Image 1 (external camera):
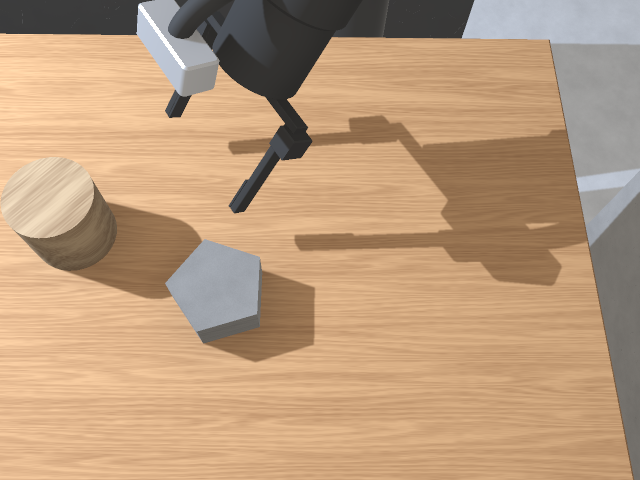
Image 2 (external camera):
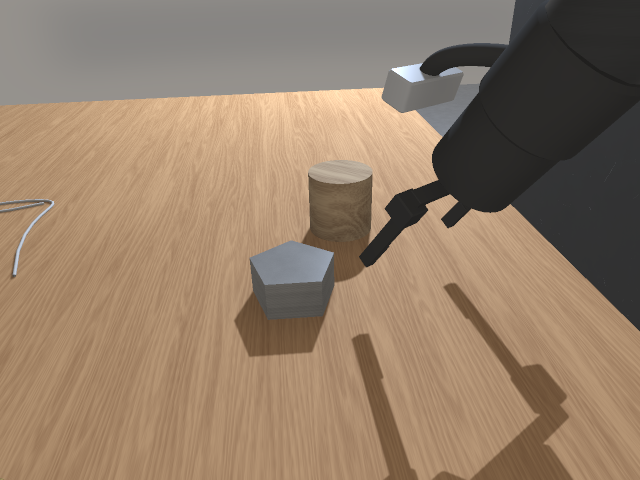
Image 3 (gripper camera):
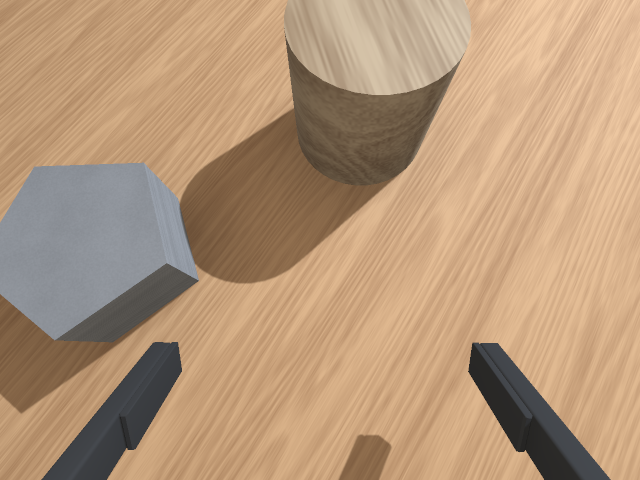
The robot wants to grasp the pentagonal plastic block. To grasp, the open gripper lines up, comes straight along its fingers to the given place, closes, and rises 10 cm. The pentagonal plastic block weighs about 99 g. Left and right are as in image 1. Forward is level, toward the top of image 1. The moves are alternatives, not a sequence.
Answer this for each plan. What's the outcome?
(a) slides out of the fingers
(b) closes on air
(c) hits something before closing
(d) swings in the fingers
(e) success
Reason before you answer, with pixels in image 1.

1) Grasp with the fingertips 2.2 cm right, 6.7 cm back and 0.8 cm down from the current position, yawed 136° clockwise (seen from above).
Open fingertips: (169, 230) and (288, 256)
Their height above the table: 3.0 cm
Way in: clear.
The fingers overlap it by 0.8 cm from their tips.
Width at the pads: 4.6 cm
Once gripped, the pads press on it about 20° from head-on.
Weight: about 99 g
Center of mass: (219, 291)
The pads can hold that.
Answer: e

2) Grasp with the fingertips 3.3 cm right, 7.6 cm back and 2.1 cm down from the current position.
Open fingertips: (213, 215) and (275, 310)
Their height above the table: 1.7 cm
Way in: clear.
The fingers overlap it by 1.9 cm from their tips.
They meet a corner or a slope.
That's too steep for friction to hold.
Answer: a

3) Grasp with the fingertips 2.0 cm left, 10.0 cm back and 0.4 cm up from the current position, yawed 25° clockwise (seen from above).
Open fingertips: (160, 220) and (166, 342)
Their height above the table: 4.2 cm
Way in: clear.
Between the pads: nothing. They close 0.7 cm short of it.
Answer: b

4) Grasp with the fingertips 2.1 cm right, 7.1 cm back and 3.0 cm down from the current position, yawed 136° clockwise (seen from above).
Open fingertips: (172, 247) and (287, 272)
Their height above the table: 0.7 cm
Way in: clear.
The fingers overlap it by 3.6 cm from their tips.
Width at the pads: 5.6 cm
Once gripped, the pads press on it about 20° from head-on.
Weight: about 99 g
Center of mass: (219, 291)
The pads can hold that.
Answer: e

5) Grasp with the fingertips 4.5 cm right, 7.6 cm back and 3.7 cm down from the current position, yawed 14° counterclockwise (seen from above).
Open fingertips: (219, 233) and (303, 308)
Their height above the table: 0.1 cm
Way in: a finger hits the table at (310, 304).
Answer: c
